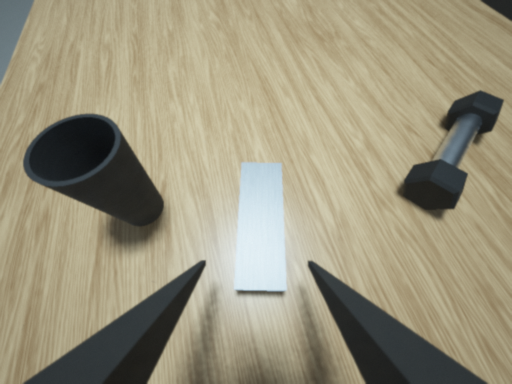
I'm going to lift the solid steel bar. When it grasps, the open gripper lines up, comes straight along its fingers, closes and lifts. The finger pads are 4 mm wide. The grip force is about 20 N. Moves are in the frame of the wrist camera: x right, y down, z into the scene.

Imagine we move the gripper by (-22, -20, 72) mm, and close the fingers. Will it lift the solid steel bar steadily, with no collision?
No.
